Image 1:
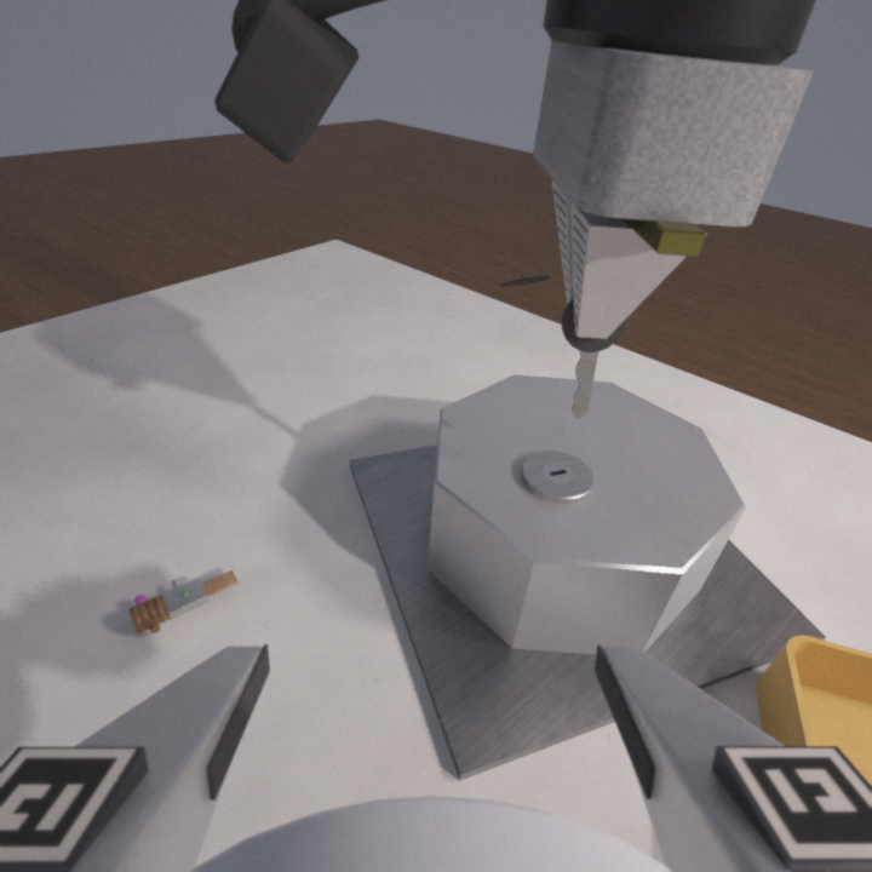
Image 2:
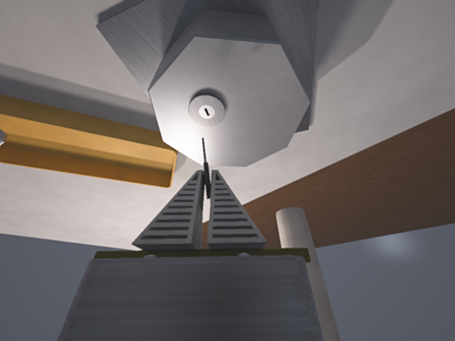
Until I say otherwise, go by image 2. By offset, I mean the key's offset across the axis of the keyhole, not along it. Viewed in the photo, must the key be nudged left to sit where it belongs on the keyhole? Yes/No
No
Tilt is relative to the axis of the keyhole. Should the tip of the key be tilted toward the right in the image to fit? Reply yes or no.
yes
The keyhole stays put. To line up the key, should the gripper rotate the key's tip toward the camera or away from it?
Rotate the tip 3° toward the camera.
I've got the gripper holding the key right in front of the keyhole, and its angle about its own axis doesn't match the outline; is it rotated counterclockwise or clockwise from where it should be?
It's rotated 21° clockwise from where it should be.
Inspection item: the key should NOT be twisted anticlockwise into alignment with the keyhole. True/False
False
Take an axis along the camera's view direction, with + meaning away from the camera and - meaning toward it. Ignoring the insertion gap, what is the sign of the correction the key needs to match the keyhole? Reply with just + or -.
-
